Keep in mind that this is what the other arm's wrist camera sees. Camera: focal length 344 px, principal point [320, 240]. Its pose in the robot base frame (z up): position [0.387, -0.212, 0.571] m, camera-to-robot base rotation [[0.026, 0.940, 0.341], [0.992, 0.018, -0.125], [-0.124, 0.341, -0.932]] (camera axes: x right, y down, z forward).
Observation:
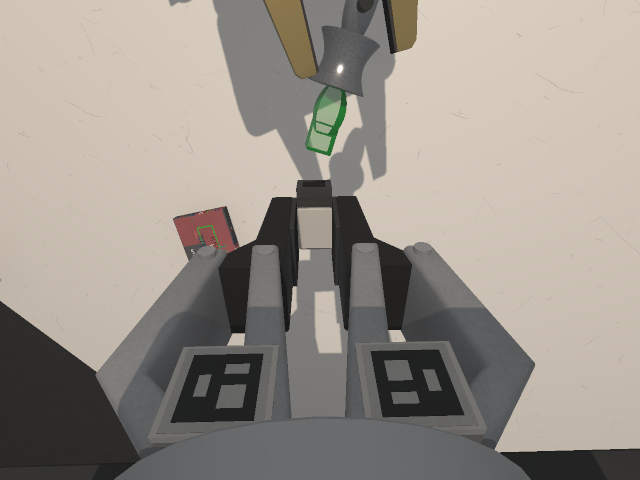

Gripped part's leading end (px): [317, 150]
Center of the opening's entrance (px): [314, 184]
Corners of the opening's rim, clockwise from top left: [302, 181], [325, 181], [325, 186], [302, 187]
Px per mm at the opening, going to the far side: 0.7
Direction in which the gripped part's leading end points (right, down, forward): [-0.29, 0.88, 0.37]
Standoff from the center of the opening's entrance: 12.9 mm
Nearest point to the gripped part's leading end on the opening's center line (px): [313, 148]
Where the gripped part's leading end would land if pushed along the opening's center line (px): [317, 188]
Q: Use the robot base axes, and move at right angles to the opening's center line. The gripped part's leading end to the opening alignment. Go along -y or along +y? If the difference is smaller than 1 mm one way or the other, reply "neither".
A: -y
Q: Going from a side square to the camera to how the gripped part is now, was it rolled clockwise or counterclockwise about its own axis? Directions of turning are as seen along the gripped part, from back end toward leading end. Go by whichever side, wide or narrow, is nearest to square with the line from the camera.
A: Counterclockwise
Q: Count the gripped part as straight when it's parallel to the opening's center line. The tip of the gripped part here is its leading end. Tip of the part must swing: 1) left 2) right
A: 2
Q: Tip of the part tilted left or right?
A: Left
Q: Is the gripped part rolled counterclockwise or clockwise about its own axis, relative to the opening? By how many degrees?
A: 5 degrees counterclockwise
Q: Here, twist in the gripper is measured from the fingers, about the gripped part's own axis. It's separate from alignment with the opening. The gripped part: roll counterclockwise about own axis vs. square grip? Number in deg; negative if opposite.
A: -1
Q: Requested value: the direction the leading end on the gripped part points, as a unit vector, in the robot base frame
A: [0.95, -0.32, -0.01]
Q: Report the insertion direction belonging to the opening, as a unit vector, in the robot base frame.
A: [1.00, -0.02, -0.06]
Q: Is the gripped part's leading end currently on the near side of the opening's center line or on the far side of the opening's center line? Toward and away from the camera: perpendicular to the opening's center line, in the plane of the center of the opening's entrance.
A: Near side
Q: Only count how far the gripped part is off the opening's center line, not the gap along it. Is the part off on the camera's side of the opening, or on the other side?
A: the camera's side
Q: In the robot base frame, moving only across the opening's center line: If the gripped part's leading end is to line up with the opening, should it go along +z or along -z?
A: -z
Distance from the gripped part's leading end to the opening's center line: 5.9 mm
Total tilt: 18 degrees
